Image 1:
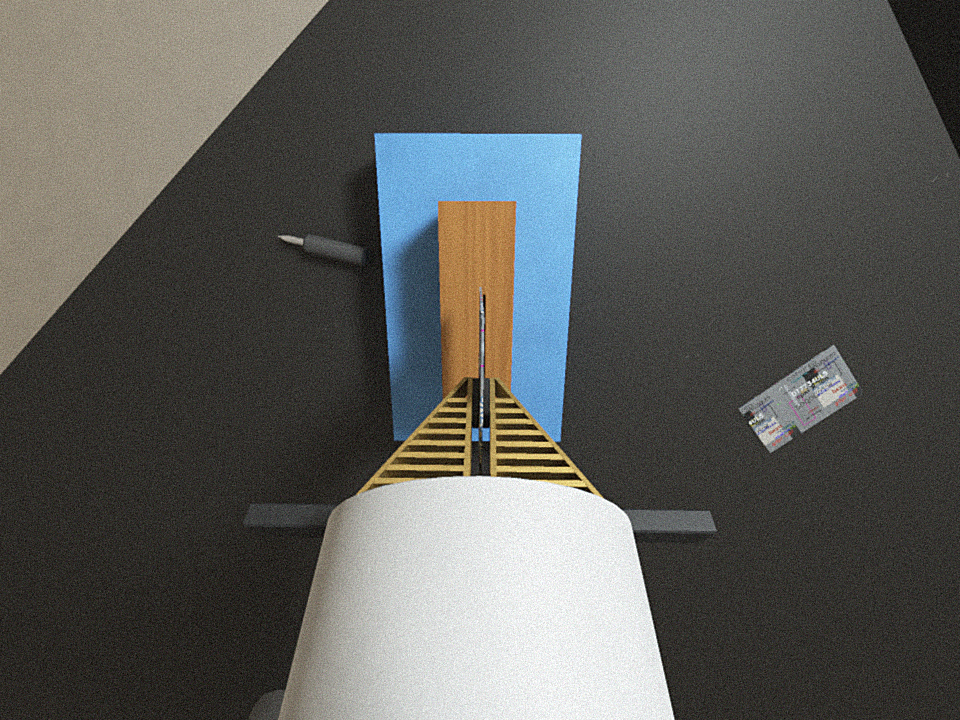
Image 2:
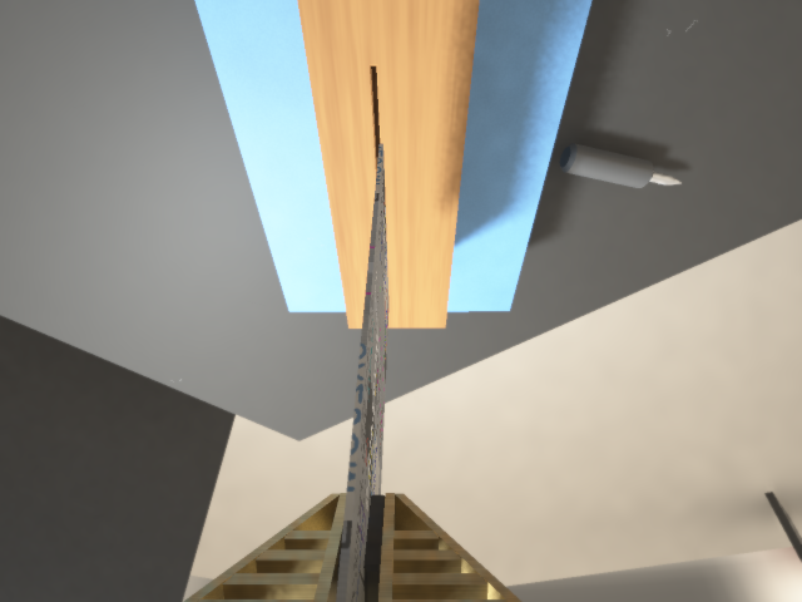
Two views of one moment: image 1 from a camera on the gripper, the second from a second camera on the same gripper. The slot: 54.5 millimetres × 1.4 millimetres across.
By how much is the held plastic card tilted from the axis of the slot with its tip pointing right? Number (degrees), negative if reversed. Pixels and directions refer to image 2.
0
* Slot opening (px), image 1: (483,342)
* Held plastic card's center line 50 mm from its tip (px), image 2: (374,407)
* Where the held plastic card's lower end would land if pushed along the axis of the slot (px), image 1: (479,330)
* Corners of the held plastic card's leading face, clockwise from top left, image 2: (379,149), (383,149), (389,301), (386,301)
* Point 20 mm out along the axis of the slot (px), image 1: (484,352)
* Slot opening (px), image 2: (378,166)
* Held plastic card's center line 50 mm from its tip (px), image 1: (480,370)
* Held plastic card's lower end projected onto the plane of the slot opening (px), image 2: (387,187)
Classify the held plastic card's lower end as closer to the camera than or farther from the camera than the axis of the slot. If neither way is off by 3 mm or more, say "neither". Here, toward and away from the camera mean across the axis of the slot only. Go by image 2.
Farther
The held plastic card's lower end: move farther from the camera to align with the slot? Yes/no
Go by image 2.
No
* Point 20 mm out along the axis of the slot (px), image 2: (375,206)
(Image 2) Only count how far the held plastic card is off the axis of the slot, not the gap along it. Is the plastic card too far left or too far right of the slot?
right
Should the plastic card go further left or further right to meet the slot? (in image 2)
left
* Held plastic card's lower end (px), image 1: (479,340)
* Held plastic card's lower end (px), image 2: (385,237)
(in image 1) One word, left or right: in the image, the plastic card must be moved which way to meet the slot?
right
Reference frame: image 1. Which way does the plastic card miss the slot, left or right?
left
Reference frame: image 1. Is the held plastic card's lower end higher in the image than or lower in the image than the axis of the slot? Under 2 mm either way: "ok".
Higher
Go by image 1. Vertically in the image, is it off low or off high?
High
